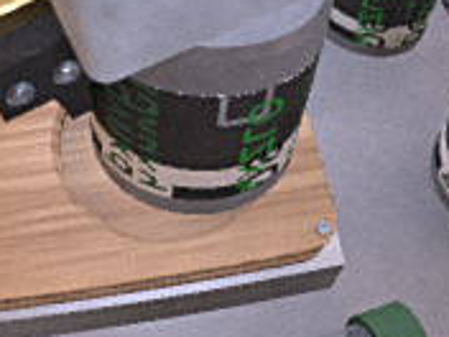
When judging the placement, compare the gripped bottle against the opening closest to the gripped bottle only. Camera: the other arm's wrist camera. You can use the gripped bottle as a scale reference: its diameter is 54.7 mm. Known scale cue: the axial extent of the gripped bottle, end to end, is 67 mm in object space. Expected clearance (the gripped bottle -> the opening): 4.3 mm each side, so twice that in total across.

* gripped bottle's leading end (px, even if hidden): (192, 133)
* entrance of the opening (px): (163, 135)
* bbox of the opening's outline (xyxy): [58, 48, 269, 237]
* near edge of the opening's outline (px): (160, 237)
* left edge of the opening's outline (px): (58, 133)
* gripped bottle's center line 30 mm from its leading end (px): (199, 52)
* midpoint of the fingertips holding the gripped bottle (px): (203, 45)
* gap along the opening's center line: 14.1 mm
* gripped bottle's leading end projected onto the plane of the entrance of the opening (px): (191, 155)
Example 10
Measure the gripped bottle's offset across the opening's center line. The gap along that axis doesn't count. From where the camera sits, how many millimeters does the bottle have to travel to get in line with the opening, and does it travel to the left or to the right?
8.2 mm, to the left
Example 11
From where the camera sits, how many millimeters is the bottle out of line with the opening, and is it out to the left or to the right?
8.2 mm, to the right
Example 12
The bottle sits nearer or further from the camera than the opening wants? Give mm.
Nearer, 6.2 mm.
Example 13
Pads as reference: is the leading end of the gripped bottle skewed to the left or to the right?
left
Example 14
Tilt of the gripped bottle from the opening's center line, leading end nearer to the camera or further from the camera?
nearer
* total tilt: 13°
